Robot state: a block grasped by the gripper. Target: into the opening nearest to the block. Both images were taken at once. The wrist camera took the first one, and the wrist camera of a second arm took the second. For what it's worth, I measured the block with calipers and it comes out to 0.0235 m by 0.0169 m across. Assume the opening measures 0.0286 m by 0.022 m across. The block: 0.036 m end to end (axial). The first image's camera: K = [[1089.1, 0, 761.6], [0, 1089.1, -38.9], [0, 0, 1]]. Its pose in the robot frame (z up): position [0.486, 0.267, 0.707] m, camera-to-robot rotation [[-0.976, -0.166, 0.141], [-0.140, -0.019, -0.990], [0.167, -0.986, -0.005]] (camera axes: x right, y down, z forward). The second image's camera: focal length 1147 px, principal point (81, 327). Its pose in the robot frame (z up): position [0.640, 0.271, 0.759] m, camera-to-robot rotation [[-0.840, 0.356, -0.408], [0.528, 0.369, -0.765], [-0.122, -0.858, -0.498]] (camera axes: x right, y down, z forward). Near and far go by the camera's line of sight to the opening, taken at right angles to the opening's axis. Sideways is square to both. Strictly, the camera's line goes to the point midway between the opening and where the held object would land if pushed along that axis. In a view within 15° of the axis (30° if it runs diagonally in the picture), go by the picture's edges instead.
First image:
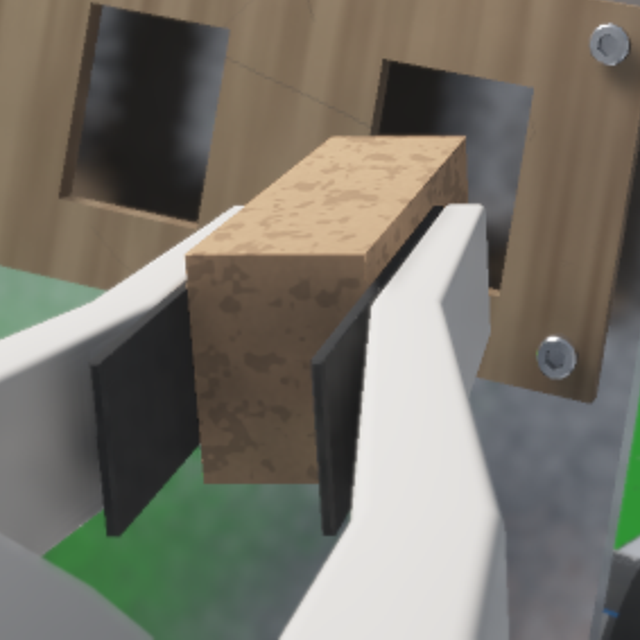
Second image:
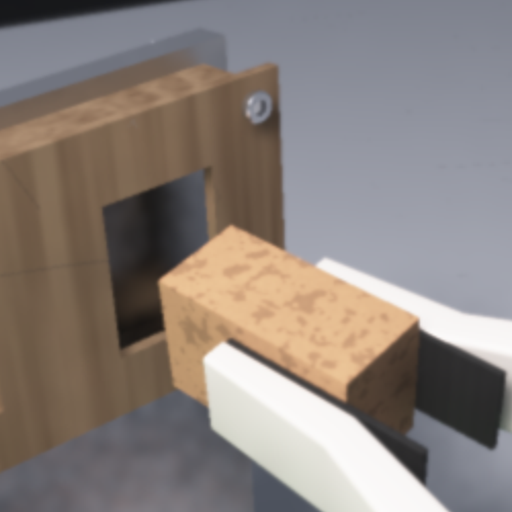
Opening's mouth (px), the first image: (440, 176)
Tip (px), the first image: (403, 225)
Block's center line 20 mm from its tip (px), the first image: (344, 296)
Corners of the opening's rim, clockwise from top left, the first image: (382, 58), (534, 87), (499, 296), (348, 263)
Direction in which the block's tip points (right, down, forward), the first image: [0.00, -0.15, 0.99]
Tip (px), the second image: (201, 307)
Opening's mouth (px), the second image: (165, 263)
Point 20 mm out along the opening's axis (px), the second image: (240, 305)
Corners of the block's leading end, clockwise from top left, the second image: (158, 280), (231, 225), (240, 330), (173, 385)
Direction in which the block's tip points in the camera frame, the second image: [-0.67, -0.42, 0.61]
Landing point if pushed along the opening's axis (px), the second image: (168, 287)
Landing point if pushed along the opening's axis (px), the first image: (435, 210)
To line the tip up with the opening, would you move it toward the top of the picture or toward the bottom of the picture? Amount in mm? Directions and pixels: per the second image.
3 mm up
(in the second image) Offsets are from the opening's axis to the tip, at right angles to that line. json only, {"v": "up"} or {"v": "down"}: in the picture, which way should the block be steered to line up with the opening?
{"v": "up"}
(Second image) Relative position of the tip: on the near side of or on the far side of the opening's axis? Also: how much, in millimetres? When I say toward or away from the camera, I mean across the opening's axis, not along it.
3 mm to the far side
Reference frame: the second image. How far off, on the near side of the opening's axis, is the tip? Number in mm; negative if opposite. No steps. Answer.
-3
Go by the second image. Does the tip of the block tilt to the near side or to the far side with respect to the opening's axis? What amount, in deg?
13° to the near side
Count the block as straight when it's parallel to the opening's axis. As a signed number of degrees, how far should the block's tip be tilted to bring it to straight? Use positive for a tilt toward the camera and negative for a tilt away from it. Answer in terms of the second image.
-13°
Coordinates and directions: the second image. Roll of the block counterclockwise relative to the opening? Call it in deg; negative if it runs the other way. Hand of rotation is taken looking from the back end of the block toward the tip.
9
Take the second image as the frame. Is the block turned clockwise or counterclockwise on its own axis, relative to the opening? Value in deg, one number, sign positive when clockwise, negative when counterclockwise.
-9
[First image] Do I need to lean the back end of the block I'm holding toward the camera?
No.
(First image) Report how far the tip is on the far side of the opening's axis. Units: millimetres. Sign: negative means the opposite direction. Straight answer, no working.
3
